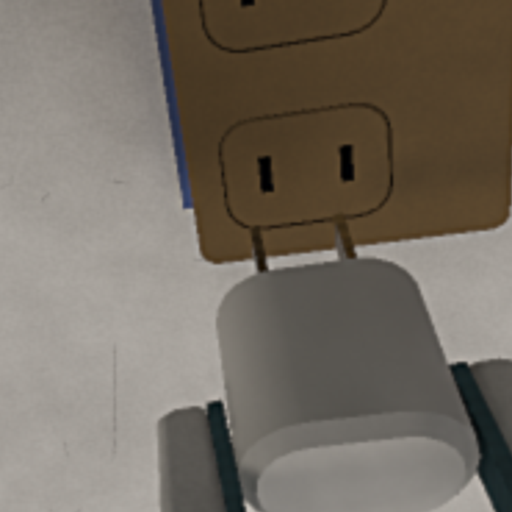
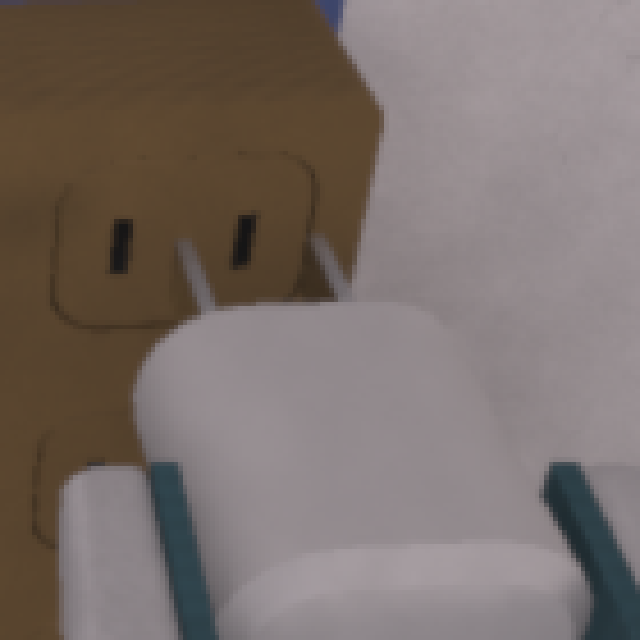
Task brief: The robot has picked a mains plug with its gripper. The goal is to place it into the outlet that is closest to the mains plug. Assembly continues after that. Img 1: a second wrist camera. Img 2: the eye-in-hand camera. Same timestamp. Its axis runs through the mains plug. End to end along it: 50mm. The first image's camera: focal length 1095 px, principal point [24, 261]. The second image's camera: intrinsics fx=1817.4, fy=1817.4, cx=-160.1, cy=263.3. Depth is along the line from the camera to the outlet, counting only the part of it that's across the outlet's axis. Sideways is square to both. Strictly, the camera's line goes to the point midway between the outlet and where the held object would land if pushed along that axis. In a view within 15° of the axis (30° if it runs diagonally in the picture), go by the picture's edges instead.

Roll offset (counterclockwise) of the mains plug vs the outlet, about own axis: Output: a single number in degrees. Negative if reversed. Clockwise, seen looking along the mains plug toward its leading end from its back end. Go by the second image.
0
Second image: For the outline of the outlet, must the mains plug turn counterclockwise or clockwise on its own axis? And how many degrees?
0°
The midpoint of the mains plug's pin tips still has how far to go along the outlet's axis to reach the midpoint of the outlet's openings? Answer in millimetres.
10.4 mm
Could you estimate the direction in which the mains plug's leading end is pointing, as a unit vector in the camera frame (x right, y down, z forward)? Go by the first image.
[0.05, -0.61, 0.79]
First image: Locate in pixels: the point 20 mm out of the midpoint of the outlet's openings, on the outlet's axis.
[323, 241]
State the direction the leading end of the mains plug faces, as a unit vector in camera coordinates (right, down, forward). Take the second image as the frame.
[-0.06, -0.57, 0.82]
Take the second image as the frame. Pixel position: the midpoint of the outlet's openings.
[182, 244]
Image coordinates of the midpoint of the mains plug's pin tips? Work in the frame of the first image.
[297, 234]
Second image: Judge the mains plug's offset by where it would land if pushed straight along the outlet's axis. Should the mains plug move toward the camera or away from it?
away
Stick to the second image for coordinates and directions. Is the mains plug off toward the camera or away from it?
toward
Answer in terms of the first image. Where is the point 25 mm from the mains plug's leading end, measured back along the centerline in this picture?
[324, 342]
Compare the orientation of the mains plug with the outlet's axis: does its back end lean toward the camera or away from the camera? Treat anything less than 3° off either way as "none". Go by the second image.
none
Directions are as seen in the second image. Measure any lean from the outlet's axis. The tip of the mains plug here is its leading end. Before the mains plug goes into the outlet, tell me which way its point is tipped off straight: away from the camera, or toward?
Away
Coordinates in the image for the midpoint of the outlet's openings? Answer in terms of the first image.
[306, 169]
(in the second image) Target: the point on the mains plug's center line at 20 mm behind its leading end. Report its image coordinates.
[299, 394]
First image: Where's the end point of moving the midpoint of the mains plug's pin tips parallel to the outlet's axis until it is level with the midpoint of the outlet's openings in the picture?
[289, 198]
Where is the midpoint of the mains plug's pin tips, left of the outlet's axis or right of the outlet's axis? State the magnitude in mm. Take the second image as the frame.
Right, 4.8 mm
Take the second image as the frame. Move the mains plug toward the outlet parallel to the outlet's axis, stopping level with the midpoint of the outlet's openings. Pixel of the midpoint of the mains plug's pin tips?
[217, 201]
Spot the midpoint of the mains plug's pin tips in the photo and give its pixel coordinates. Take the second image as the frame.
[244, 262]
